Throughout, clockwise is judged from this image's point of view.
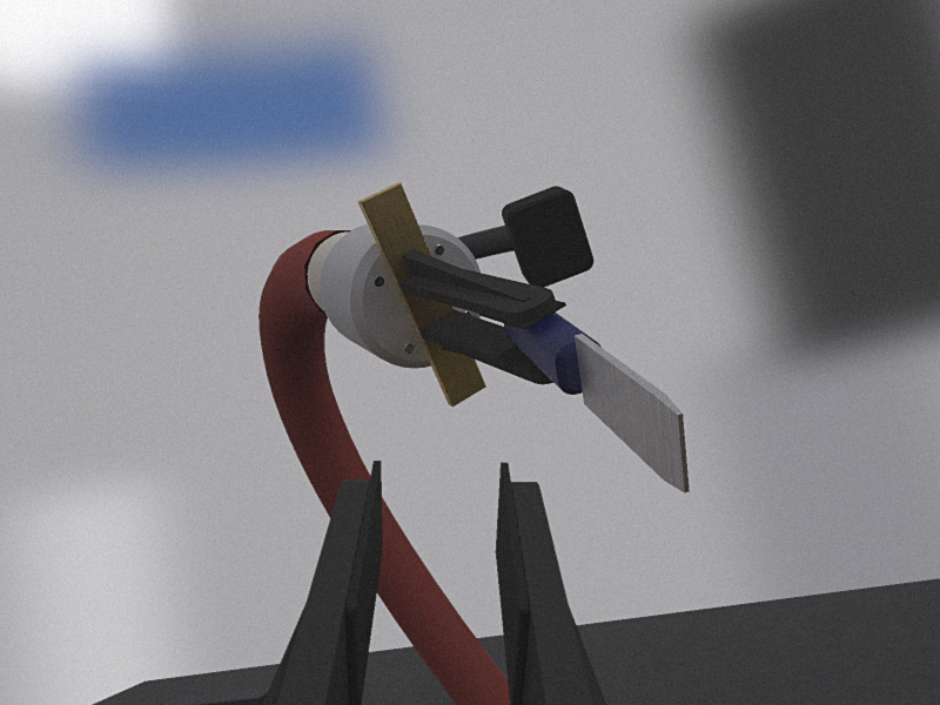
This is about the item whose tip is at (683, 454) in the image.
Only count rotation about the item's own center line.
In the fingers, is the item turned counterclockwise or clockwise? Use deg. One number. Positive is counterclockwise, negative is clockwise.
-11
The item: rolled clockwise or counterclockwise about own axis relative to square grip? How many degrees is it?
clockwise, 11°
